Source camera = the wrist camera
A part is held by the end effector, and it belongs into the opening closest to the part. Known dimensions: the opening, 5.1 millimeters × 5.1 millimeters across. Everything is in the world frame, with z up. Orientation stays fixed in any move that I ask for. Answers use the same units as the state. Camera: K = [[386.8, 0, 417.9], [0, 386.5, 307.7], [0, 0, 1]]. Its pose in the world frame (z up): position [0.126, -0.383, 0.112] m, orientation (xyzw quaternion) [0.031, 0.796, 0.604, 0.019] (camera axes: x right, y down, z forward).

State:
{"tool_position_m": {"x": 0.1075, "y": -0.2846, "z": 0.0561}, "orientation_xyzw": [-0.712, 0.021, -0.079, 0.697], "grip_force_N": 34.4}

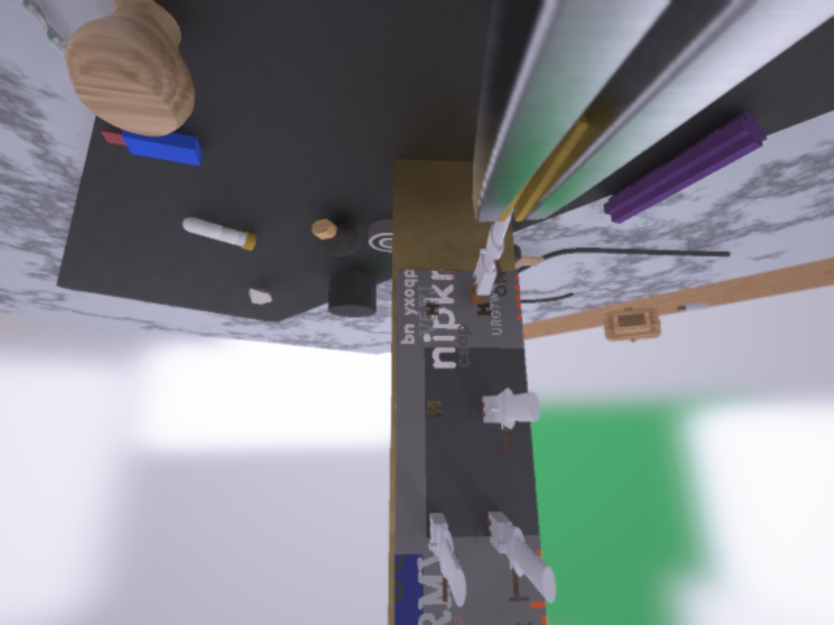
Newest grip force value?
34.4 N

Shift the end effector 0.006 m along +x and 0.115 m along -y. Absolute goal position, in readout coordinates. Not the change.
{"x": 0.1135, "y": -0.3996, "z": 0.0561}
